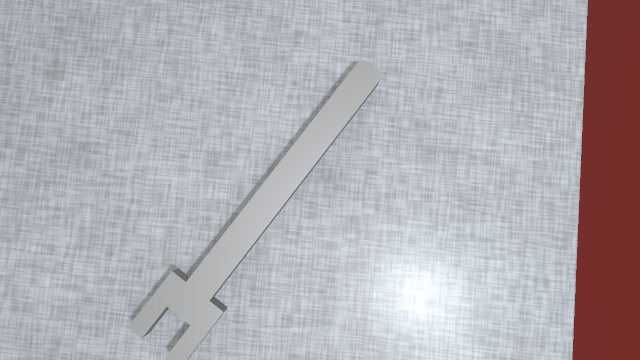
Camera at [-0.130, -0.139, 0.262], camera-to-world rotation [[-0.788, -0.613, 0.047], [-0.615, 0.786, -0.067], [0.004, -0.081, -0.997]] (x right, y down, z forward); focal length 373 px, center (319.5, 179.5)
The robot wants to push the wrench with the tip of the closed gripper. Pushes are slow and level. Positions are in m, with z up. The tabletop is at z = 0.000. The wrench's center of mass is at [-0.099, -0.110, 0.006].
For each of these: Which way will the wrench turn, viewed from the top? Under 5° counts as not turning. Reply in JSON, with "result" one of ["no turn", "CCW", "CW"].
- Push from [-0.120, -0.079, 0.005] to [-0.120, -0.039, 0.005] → {"result": "no turn"}
